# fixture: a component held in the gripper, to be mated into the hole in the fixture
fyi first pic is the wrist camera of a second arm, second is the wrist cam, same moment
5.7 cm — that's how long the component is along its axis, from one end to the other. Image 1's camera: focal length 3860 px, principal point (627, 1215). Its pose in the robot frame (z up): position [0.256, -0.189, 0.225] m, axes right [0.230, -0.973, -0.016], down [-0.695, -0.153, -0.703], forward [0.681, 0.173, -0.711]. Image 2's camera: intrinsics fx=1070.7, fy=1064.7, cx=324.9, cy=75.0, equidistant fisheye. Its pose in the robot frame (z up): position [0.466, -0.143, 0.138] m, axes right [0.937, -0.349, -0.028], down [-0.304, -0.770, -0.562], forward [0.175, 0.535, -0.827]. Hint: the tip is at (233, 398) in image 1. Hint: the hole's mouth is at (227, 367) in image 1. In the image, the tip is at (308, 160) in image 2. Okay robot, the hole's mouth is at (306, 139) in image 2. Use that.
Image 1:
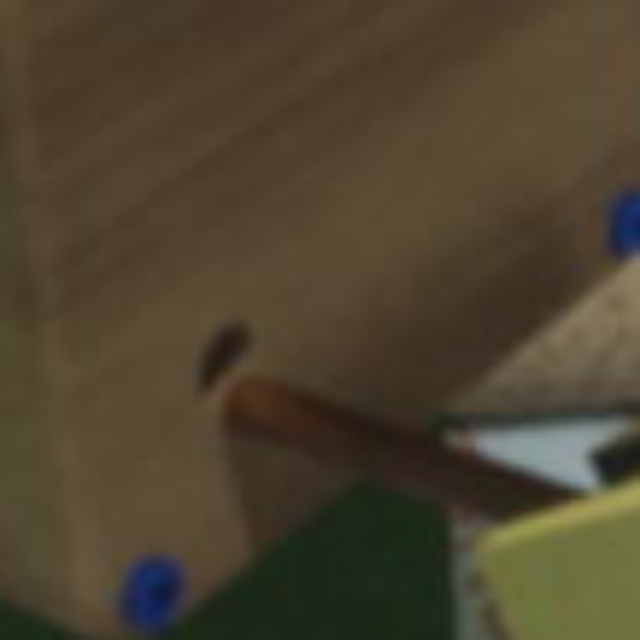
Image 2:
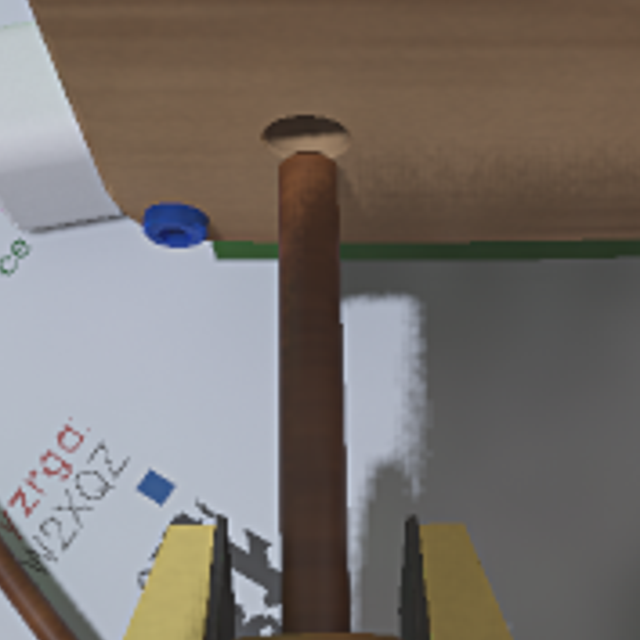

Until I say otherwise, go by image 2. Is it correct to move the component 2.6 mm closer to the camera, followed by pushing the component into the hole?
Not yet. Tilt the component's back end 2.1 degrees left, pivoting on its tip. Then make that move, and guide it straight in.
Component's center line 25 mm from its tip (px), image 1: (526, 501)
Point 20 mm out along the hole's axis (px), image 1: (455, 455)
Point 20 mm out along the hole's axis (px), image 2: (298, 416)
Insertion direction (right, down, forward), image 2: [0.02, -0.83, 0.56]
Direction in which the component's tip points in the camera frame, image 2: [-0.02, -0.82, 0.57]
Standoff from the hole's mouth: 0.2 mm
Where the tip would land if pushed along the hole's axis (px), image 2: (308, 157)
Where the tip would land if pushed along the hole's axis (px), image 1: (230, 398)
